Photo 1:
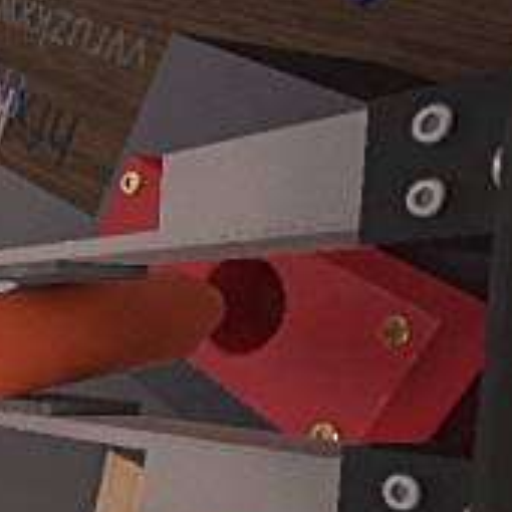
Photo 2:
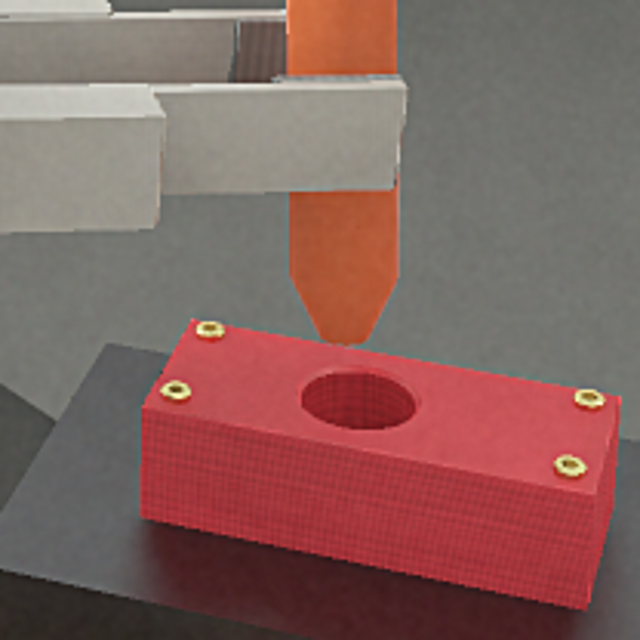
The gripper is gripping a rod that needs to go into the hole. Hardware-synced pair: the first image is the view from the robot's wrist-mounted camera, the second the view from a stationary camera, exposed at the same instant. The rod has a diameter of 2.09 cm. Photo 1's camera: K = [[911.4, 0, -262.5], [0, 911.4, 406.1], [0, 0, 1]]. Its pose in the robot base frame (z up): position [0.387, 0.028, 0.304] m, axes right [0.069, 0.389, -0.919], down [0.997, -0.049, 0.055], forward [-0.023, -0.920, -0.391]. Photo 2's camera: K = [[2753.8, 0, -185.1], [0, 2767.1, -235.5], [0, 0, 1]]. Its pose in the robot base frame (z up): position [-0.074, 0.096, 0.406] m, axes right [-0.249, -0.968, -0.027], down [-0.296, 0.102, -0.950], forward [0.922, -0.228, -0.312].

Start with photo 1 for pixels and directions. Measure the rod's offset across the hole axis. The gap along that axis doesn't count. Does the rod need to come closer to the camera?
No.
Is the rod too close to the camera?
Yes.
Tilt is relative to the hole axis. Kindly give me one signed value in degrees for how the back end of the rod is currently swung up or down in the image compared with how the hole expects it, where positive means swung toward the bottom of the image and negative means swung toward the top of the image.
+6.8°
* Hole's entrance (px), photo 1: [236, 304]
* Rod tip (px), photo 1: [206, 306]
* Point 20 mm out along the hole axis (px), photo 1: [173, 305]
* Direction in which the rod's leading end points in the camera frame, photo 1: [0.91, -0.17, 0.38]
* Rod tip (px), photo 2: [344, 335]
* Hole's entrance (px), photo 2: [358, 396]
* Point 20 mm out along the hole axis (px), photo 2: [361, 307]
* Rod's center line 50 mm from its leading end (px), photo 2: [342, 92]
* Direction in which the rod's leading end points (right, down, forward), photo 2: [0.04, 0.98, 0.20]
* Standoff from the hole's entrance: 13.8 mm
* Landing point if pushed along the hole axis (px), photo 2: [341, 397]
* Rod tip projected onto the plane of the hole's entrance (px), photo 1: [249, 306]
